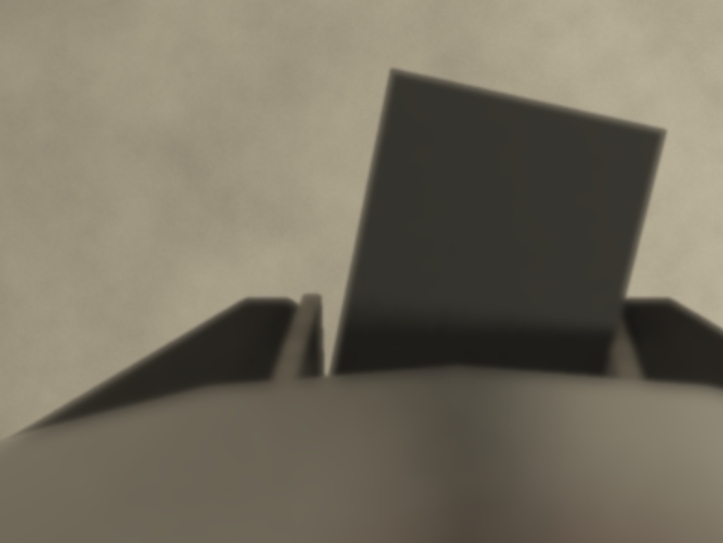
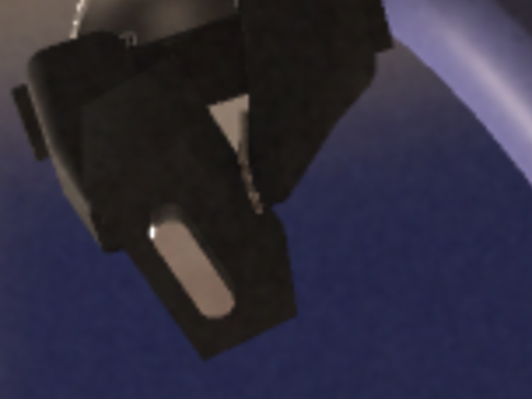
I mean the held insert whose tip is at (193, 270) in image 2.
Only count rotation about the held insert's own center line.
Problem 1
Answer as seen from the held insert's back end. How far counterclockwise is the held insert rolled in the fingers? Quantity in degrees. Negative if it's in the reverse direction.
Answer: -12
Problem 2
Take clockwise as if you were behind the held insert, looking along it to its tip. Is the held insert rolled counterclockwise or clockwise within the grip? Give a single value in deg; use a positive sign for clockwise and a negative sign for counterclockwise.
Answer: 12
